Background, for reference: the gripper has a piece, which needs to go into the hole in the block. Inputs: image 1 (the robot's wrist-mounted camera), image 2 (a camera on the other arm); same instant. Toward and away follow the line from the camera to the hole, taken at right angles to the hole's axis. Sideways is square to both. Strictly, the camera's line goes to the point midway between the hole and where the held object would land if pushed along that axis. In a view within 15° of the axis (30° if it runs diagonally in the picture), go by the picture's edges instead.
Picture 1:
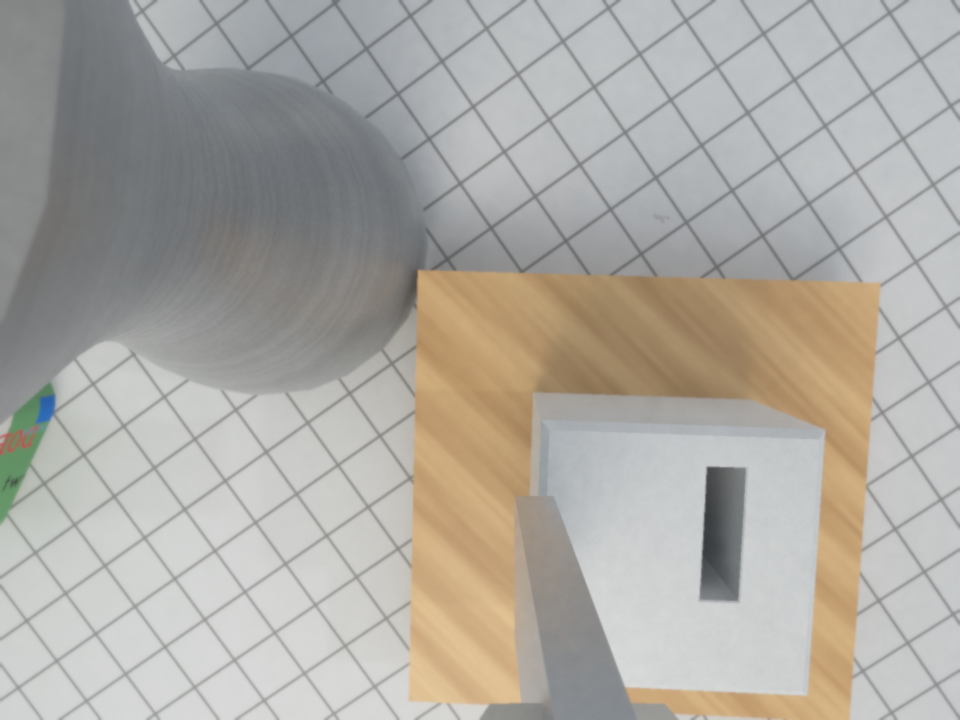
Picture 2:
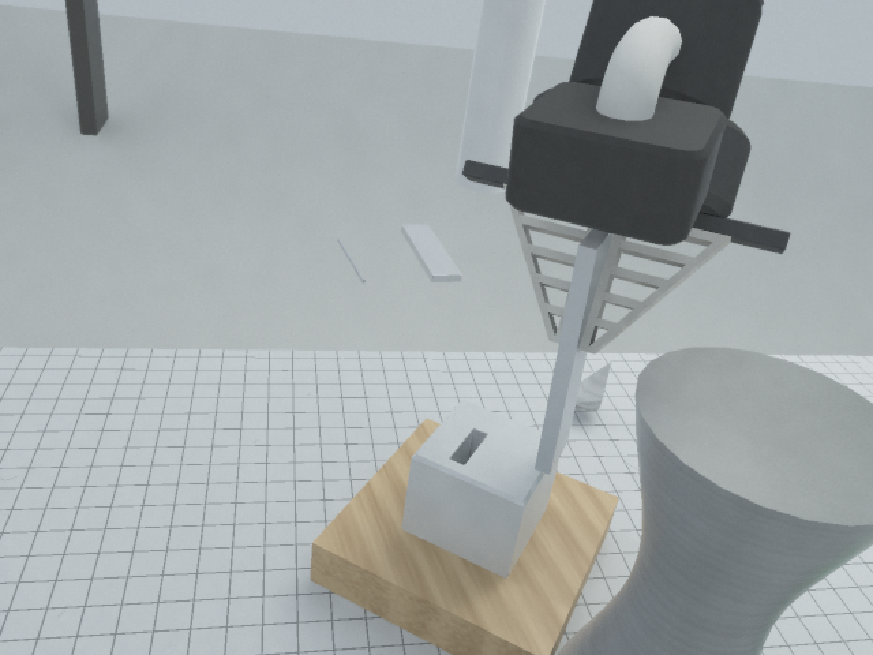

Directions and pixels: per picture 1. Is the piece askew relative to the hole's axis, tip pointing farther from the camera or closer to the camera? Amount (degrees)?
closer, 1 degree
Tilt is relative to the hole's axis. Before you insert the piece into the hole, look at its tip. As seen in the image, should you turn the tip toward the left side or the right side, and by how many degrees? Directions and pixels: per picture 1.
The right side, 2 degrees
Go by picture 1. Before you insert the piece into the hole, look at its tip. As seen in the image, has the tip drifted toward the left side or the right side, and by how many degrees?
The left side, 2 degrees
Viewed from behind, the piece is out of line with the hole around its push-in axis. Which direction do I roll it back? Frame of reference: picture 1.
Clockwise
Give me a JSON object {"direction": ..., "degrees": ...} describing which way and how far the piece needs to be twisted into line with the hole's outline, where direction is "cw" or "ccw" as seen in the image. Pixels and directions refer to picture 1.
{"direction": "cw", "degrees": 2}
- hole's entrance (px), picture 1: (723,534)
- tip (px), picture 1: (533,565)
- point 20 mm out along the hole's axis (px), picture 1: (764,579)
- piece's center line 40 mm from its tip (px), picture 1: (561,701)
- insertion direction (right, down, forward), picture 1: [0.04, -0.08, 1.00]
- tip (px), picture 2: (551,455)
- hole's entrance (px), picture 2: (469,445)
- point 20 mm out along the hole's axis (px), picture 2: (476,405)
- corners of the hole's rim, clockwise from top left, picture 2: (473,428), (488,433), (464,464), (449,458)
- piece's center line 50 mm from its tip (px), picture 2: (574,343)
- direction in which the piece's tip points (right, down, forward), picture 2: [-0.09, 0.87, 0.49]
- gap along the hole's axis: 8.1 mm
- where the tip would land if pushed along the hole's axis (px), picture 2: (547,471)
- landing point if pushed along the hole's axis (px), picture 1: (532,548)
